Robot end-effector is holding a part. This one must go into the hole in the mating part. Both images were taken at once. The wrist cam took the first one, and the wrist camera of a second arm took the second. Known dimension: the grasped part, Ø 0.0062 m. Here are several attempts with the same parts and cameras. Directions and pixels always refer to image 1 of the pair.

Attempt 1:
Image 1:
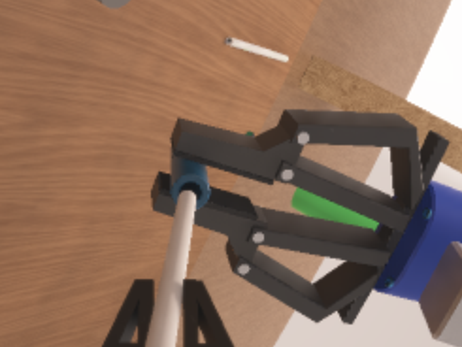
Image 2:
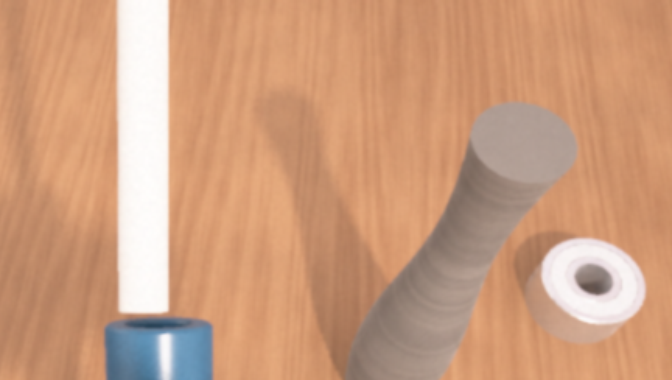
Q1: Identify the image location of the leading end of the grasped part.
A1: (187, 198)

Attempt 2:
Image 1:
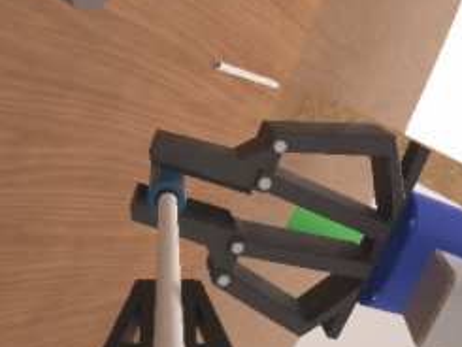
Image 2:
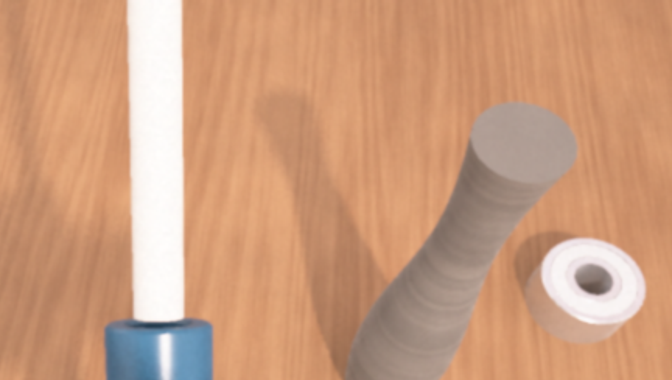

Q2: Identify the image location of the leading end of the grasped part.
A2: (167, 201)
